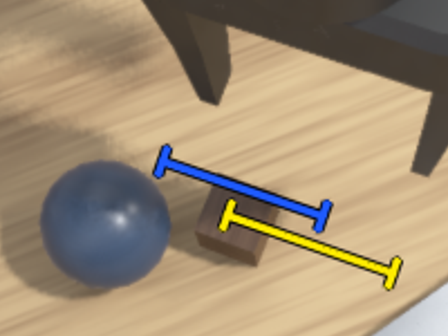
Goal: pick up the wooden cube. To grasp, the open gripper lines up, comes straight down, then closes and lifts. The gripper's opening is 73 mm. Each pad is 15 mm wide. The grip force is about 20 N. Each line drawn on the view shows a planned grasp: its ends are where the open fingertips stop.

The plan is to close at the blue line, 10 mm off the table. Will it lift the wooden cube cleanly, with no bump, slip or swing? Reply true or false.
true
